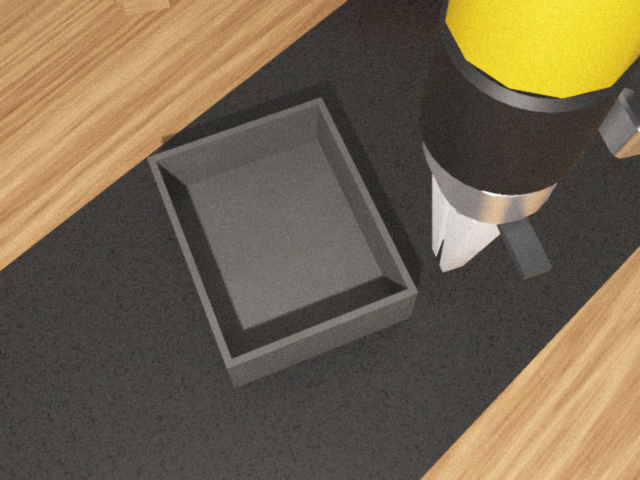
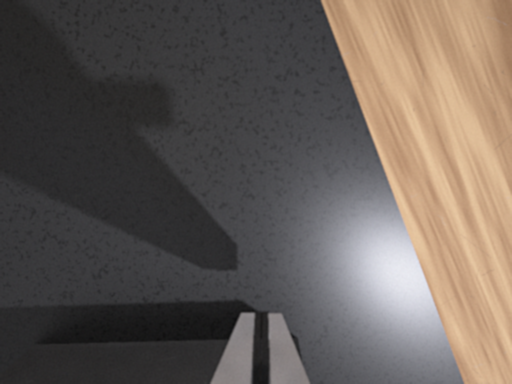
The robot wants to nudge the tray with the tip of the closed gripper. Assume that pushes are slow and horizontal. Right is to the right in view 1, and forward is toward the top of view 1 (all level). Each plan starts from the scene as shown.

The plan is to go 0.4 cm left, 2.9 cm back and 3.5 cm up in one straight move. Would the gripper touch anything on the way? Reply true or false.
false

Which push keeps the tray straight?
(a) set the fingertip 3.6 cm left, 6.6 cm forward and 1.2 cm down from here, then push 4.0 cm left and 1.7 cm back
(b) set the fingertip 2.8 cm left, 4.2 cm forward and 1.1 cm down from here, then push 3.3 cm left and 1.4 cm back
(b)

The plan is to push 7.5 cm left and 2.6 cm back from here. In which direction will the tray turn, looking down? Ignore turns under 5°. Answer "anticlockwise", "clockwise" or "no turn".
clockwise

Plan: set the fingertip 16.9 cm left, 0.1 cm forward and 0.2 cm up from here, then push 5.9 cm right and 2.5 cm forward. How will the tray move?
It slides, and turns clockwise by about 10° (seen from above).

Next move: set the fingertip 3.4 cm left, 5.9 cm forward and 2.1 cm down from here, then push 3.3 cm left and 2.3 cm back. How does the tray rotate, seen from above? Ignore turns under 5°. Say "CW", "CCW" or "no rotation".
no rotation

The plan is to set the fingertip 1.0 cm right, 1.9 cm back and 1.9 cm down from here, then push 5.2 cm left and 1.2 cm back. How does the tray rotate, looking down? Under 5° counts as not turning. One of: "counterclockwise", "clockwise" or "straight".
clockwise

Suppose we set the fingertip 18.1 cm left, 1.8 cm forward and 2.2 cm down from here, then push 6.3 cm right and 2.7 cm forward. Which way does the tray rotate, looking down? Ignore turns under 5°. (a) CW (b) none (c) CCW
a

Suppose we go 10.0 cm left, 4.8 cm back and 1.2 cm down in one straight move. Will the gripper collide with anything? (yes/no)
yes

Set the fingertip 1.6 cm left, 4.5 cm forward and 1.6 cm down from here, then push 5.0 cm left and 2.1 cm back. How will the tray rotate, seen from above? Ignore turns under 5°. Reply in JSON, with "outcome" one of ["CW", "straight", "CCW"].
{"outcome": "straight"}

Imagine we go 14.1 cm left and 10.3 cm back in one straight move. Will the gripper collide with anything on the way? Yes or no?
Yes
